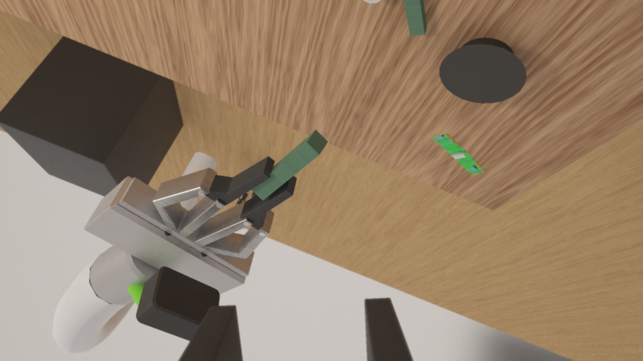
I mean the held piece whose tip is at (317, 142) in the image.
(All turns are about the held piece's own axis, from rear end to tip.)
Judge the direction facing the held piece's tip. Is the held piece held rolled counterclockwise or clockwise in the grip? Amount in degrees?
16 degrees clockwise
